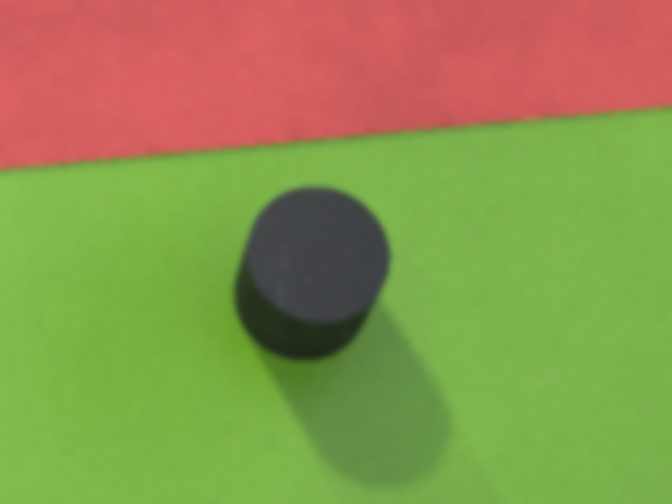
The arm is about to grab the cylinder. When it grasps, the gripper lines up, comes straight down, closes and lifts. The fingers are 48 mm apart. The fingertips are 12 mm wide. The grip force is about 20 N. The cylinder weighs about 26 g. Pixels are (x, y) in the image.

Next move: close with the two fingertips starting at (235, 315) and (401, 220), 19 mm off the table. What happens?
It's held firmly, and lifts cleanly.
